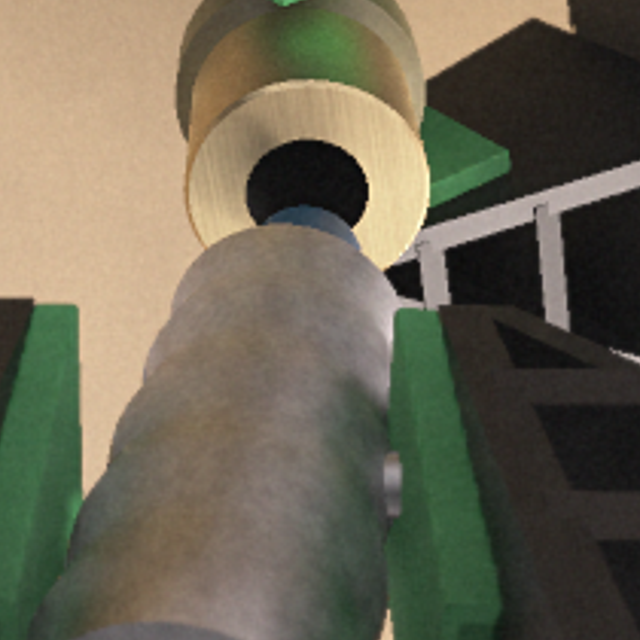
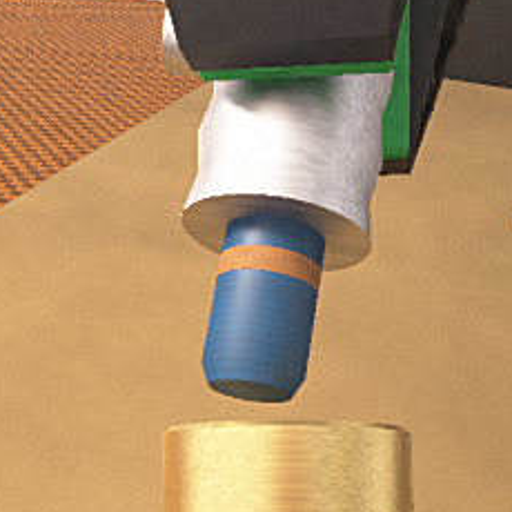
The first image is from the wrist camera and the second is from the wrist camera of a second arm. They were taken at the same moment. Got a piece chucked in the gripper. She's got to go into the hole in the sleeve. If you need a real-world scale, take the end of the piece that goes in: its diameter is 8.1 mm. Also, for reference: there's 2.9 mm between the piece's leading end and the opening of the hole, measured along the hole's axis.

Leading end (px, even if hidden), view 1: [309, 248]
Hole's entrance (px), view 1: [307, 193]
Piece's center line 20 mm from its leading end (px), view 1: [272, 395]
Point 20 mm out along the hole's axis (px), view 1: [319, 363]
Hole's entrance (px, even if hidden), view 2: [287, 430]
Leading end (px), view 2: [249, 391]
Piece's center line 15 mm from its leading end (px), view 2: [279, 212]
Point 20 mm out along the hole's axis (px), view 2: [287, 176]
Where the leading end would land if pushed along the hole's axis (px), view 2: [249, 430]
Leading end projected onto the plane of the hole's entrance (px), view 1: [307, 227]

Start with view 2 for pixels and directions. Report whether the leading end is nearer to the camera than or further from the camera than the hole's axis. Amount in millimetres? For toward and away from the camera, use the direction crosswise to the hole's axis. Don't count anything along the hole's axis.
Further, 0.4 mm

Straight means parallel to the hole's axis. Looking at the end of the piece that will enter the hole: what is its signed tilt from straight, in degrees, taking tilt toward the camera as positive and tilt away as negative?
7°

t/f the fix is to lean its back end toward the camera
true

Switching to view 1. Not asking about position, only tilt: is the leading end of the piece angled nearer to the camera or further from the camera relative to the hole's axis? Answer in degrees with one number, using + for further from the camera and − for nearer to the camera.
8

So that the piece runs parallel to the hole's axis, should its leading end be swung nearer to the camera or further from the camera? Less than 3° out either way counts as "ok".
Nearer
